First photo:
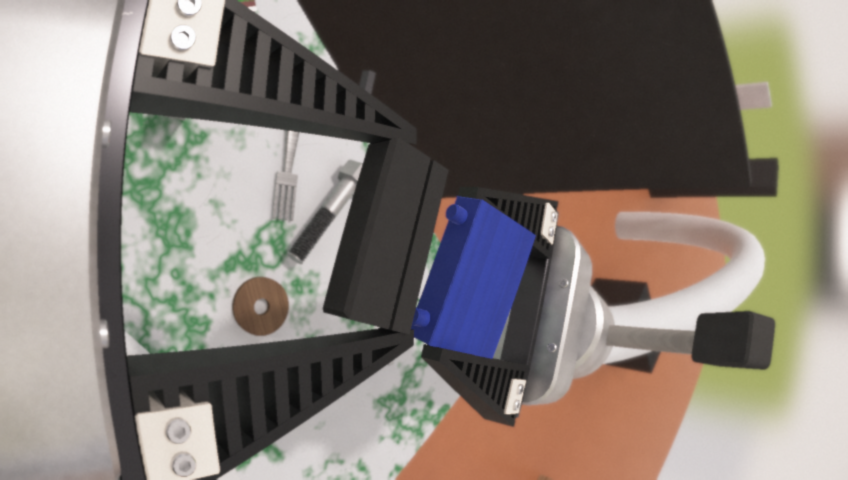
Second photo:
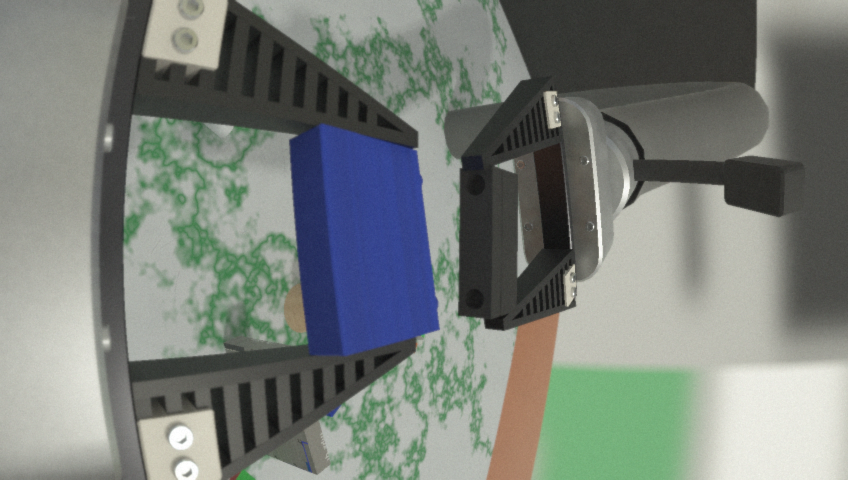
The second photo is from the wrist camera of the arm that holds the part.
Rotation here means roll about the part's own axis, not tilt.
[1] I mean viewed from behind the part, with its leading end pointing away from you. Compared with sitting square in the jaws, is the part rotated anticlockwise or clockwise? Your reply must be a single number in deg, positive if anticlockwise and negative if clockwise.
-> 9.5

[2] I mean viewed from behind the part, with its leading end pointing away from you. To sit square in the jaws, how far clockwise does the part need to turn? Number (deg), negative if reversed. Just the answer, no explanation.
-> 9.5

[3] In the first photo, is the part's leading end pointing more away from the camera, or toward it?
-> toward

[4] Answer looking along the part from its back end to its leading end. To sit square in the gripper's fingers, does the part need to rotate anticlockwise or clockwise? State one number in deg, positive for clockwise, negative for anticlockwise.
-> 9.5

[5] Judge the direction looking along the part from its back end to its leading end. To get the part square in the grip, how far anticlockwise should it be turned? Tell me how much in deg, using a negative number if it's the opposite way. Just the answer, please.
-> -9.5
